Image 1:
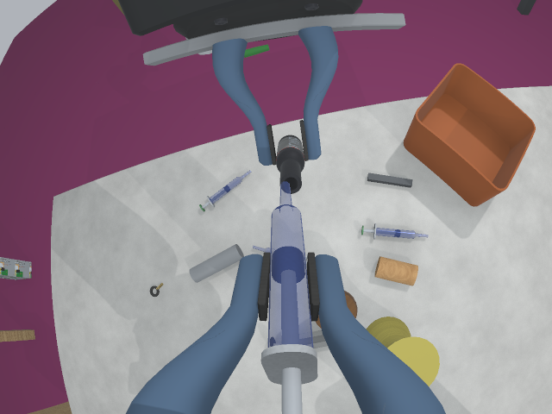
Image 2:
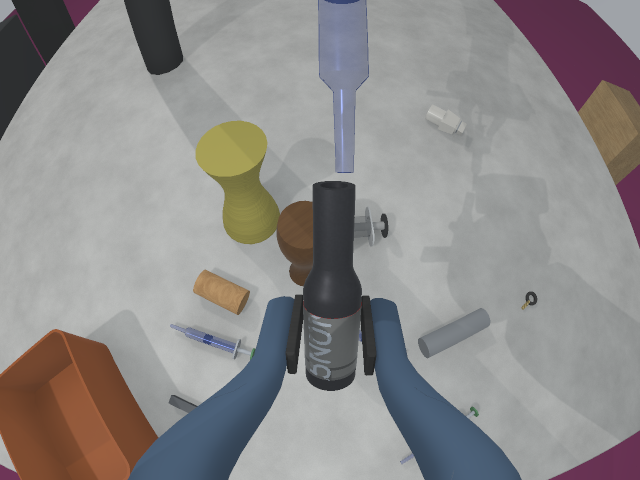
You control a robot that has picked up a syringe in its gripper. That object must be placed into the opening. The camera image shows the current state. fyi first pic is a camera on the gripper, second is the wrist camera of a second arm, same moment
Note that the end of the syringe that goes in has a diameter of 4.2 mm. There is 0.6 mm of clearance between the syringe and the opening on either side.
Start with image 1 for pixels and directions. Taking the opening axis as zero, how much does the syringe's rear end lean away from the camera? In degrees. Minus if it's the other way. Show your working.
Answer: If it were straight, the syringe would be seen about 24° from end-on
It's seen about 32° from end-on
Its rear end leans 32 - 24 = 8° further from the camera, so its leading end points nearer to the camera
Answer: +8
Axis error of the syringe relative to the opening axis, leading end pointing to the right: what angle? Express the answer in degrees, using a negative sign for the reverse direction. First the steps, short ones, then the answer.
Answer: Leading end at [285, 185]
50 mm back along its center line: [289, 299]
If it were straight, that would be at [282, 280]
The difference has a component of 7.4 px to the right
At about 4.44 px/mm, that's 7.4 / 4.44 = 1.7 mm
Its rear end leans asin(1.7 / 50) = 2° that way, so its leading end points to the left
Answer: -2
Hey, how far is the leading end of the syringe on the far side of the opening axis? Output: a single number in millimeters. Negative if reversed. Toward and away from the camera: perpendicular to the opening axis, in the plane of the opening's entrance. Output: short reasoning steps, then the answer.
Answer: Image 1: leading end at [285, 185], opening at [290, 183]
Image 2: leading end at [344, 172], opening at [334, 185]
Let g be the gap along the axis, d the offset away from image 1's camera, and s the offset to the right in image 1
s ≈ -2.1 mm
In image 1 it looks 0.5 mm out along the axis: 0.41 g + 0.91 d + 0.02 s = 0.5
In image 2 it looks 2.5 mm out along the axis: 0.98 g + 0.22 d + 0.03 s = 2.5
Solving: g = 2.8 mm, d = -0.6 mm
Answer: -0.6
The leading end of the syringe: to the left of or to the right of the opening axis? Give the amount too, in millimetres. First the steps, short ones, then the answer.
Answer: Leading end at [285, 185], opening at [290, 183]
Gap along the axis ≈ 2.7 mm
Pushed straight in, it lands at [285, 182]
Its miss has a component of 5.6 px to the left
Scale that way ≈ 2.66 px/mm
Offset = 5.6 / 2.66 = 2.1 mm
Answer: 2.1 mm left
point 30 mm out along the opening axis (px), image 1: [291, 227]
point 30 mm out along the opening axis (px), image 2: [334, 29]
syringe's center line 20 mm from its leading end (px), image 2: [343, 69]
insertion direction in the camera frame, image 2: [0.00, 0.93, 0.38]
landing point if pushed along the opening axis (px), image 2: [344, 186]
